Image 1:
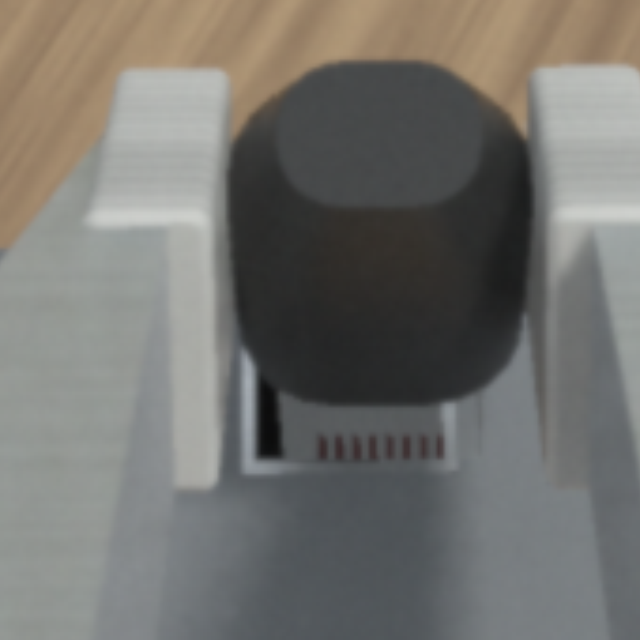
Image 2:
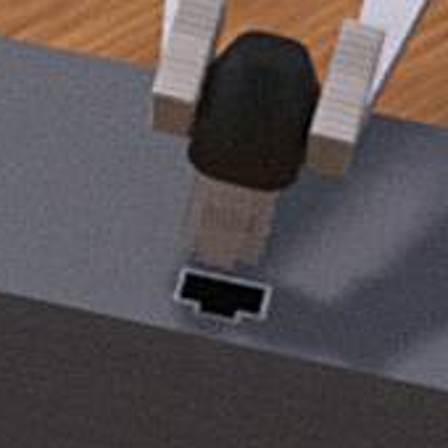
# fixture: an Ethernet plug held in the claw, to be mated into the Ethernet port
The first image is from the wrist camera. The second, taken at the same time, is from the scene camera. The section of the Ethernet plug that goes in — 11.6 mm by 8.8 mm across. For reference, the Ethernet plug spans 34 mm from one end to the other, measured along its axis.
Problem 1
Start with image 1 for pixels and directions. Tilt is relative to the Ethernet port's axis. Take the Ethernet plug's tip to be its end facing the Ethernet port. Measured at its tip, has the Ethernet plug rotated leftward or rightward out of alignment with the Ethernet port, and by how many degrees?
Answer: Rightward, 2.5°

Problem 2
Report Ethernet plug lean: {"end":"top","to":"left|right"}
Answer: {"end":"top","to":"left"}

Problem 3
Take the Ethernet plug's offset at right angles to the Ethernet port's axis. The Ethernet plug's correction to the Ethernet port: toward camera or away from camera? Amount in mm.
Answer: Away from camera, 2.5 mm.

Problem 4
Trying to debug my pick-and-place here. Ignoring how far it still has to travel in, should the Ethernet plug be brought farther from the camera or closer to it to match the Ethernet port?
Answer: Farther

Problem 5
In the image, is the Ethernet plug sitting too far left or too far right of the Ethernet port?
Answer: Right
